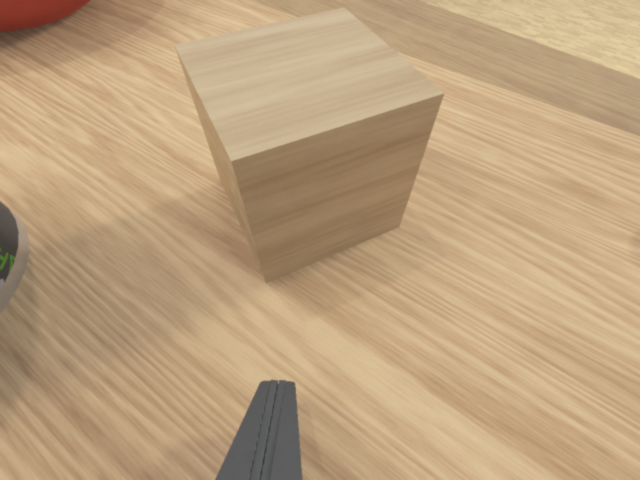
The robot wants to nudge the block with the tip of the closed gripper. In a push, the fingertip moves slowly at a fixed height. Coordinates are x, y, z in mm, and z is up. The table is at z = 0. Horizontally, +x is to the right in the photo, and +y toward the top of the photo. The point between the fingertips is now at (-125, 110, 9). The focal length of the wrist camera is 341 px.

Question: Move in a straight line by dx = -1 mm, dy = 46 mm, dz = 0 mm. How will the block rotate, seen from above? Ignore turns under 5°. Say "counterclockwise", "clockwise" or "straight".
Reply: clockwise

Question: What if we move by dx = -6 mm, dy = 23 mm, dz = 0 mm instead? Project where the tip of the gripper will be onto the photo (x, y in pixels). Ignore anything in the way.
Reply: (261, 302)

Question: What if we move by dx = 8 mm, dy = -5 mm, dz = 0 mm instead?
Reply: (313, 413)
